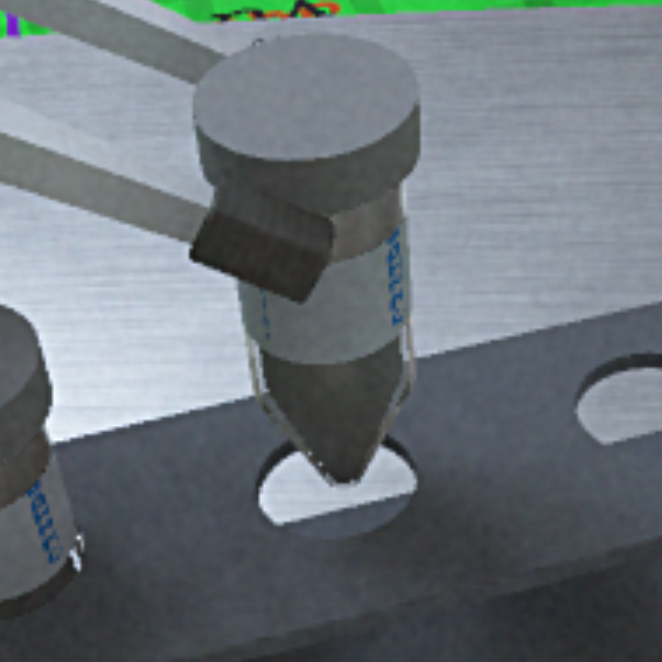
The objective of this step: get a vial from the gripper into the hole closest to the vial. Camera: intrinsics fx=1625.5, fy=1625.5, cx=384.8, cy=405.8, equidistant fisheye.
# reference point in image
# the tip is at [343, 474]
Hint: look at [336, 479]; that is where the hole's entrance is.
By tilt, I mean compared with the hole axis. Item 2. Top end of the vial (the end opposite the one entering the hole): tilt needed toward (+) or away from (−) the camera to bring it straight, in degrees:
-3°
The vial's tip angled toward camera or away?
away
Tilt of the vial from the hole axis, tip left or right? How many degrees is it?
1° left
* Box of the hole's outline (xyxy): [256, 425, 416, 538]
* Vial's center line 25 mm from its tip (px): [331, 357]
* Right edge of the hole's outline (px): [415, 469]
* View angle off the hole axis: 46°
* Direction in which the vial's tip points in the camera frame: [0.05, 0.71, 0.70]
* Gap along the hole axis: 1.3 mm
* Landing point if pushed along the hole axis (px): [344, 480]
